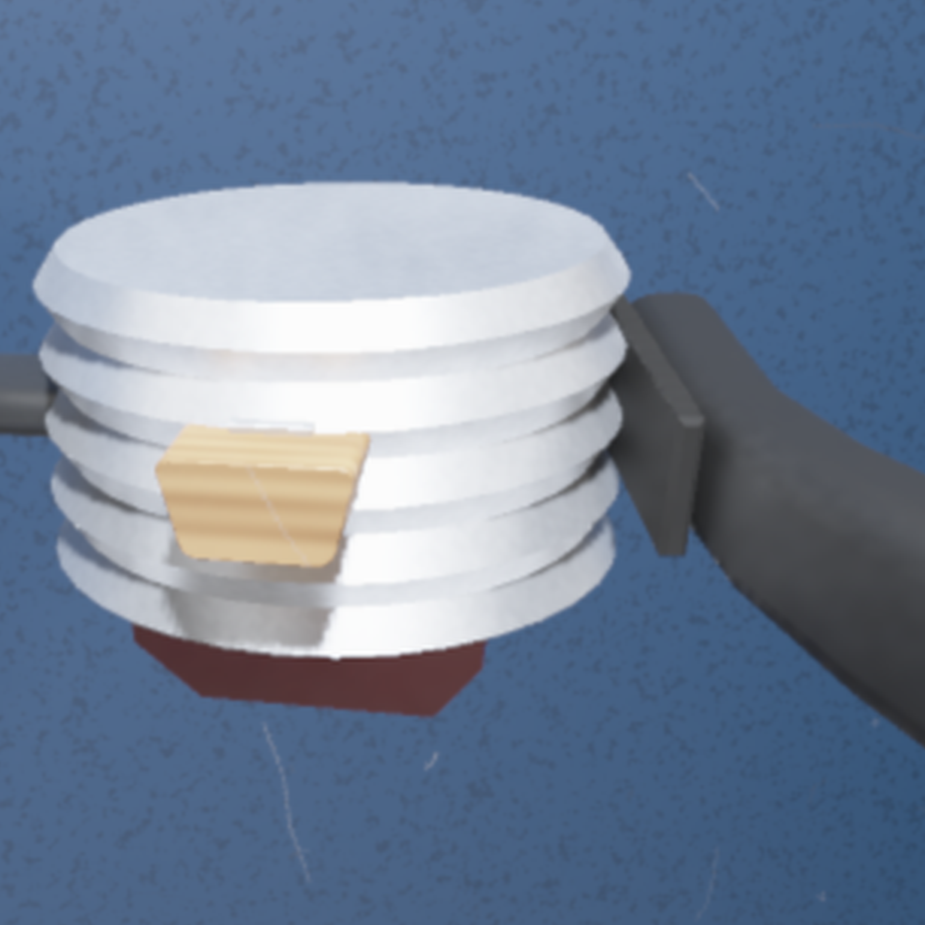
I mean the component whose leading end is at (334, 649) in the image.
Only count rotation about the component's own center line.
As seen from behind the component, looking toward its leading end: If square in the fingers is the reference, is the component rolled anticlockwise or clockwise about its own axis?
Clockwise
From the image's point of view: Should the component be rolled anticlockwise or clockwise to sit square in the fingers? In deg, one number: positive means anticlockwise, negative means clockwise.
12.7
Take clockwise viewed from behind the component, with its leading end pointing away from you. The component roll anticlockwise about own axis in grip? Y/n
No
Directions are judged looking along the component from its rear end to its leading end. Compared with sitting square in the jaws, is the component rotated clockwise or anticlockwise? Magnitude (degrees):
Clockwise, 12.7 degrees
